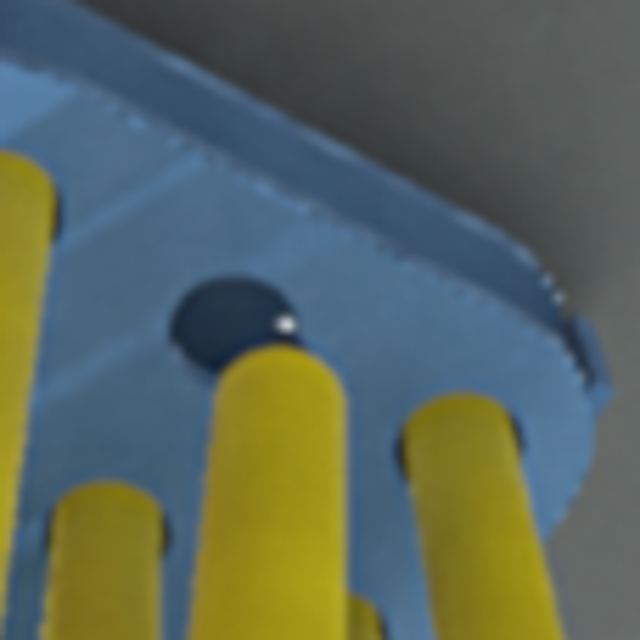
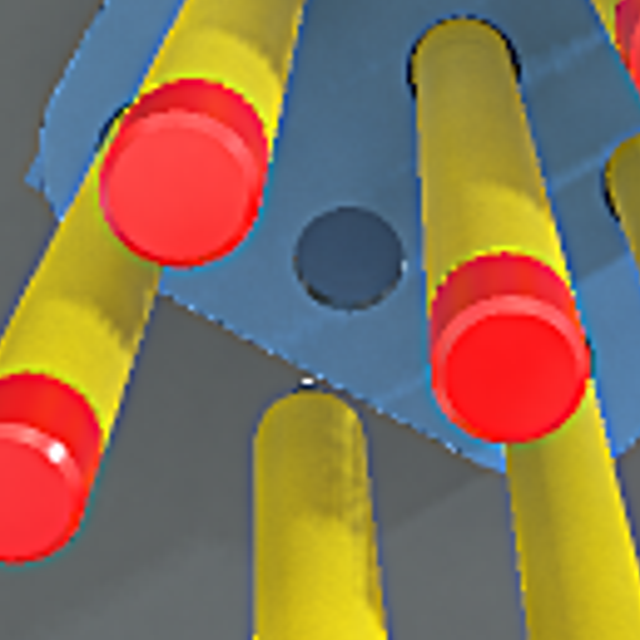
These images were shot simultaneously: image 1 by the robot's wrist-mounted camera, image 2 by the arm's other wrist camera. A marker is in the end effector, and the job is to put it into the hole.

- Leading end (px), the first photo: [284, 324]
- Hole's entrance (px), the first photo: [233, 334]
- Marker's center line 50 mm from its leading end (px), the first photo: [271, 555]
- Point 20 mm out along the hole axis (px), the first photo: [236, 410]
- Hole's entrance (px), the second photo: [349, 259]
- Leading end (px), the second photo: [307, 383]
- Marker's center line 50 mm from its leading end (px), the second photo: [315, 543]
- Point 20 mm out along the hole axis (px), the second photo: [346, 305]
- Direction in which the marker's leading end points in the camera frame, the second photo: [-0.04, -0.37, 0.93]
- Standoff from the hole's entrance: 0.0208 m
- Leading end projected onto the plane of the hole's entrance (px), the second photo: [312, 331]
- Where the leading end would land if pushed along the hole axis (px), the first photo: [278, 249]
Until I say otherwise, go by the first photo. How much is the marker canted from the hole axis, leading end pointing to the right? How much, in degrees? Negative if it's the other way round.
+3
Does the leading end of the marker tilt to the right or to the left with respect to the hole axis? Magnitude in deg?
Right, 3°
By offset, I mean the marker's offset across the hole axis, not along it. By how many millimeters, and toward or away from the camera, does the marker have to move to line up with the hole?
10.4 mm away from the camera.
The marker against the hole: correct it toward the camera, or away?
away
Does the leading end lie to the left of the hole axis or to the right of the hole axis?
Right
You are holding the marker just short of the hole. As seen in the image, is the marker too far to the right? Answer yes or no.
Yes
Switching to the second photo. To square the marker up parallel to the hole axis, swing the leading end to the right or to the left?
Right
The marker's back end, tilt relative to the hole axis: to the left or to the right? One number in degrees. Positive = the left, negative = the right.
-3
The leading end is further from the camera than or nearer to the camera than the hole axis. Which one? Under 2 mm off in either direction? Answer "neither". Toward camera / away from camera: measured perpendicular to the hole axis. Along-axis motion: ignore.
Further
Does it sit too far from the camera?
Yes.
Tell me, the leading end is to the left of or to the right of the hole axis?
Left
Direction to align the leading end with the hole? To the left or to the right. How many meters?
Right, 0.0042 m
